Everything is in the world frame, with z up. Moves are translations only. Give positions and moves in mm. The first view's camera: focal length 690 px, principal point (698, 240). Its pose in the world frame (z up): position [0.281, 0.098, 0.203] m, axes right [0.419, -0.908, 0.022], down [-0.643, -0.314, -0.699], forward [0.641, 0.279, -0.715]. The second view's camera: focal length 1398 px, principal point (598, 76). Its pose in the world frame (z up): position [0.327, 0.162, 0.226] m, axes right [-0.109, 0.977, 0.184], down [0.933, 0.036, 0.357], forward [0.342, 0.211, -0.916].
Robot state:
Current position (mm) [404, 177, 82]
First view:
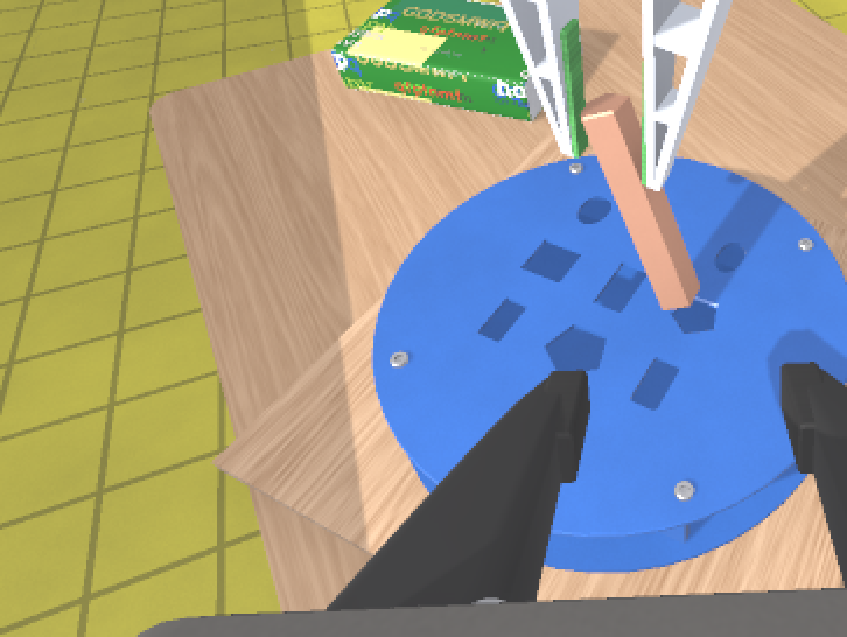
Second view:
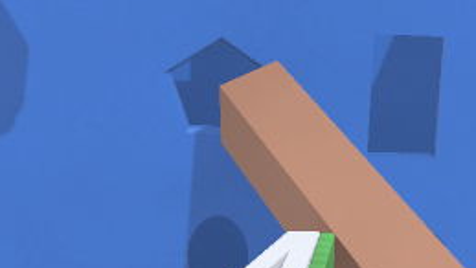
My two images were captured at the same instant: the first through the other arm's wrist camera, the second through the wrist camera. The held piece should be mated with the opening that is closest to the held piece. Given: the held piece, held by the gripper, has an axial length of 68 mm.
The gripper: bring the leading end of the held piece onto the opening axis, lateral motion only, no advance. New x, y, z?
[404, 171, 82]
